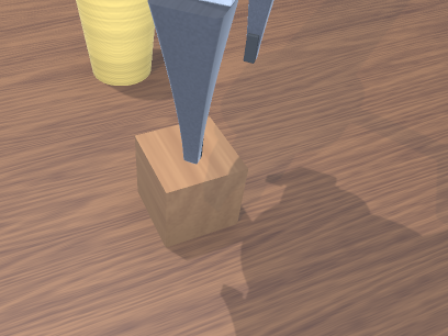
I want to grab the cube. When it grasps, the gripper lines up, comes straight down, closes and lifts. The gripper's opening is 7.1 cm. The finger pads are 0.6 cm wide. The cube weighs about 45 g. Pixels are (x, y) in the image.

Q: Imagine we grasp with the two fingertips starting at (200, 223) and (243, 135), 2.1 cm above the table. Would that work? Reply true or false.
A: false
